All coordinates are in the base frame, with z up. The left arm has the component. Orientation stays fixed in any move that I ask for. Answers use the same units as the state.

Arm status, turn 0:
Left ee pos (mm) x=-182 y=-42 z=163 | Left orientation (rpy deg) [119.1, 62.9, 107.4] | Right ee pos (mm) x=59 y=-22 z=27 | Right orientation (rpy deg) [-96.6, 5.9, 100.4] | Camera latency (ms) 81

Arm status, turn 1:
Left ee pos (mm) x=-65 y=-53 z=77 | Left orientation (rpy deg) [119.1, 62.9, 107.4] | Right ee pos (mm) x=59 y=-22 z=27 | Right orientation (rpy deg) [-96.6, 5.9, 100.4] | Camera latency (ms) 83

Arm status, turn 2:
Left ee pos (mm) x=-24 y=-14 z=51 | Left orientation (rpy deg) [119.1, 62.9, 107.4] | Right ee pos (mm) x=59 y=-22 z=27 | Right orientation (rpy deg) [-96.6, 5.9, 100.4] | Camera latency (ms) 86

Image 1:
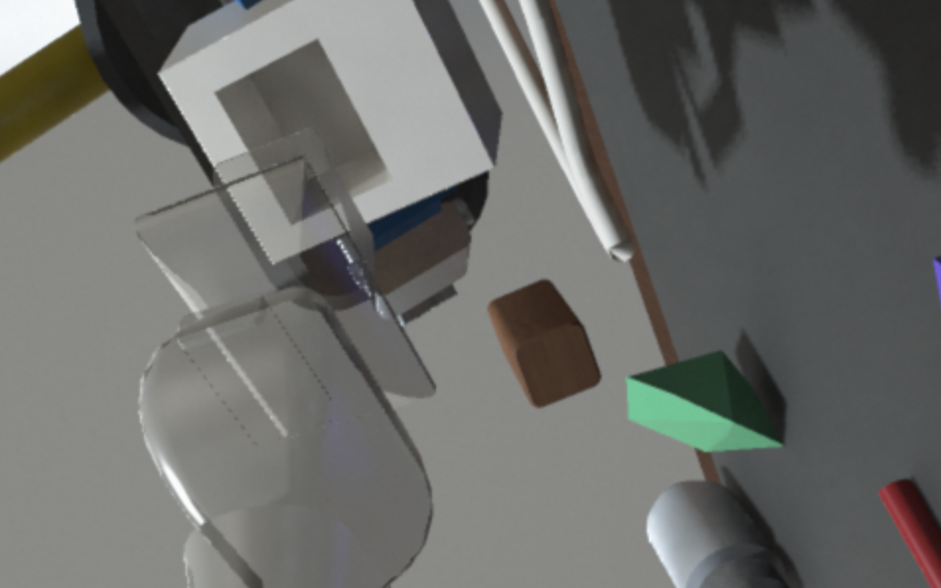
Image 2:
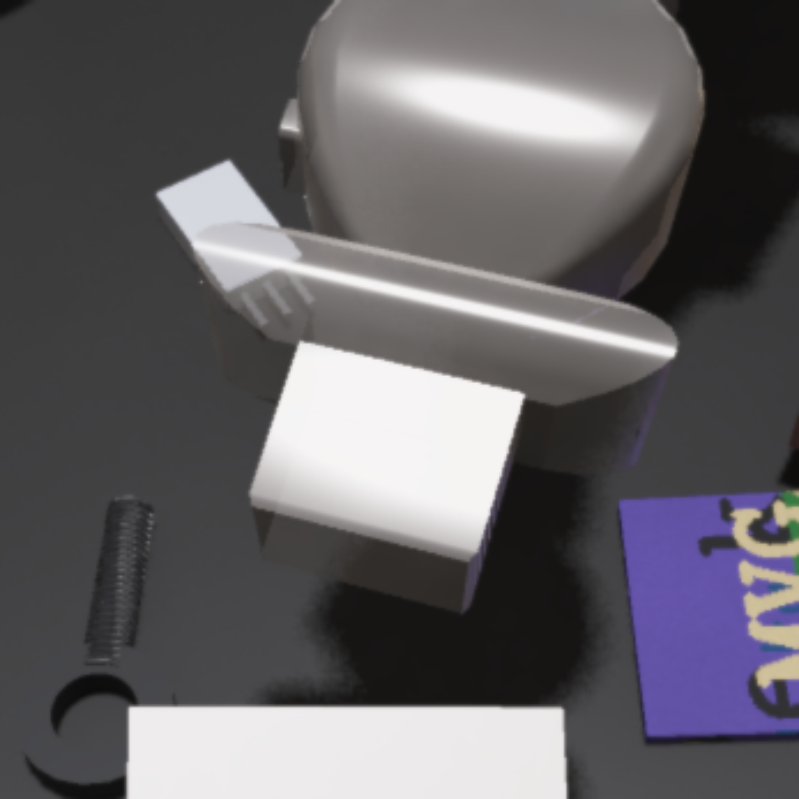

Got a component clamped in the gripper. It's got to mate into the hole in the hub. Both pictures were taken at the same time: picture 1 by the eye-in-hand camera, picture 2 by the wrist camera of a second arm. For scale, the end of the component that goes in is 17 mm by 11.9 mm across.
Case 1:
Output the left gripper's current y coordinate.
-14
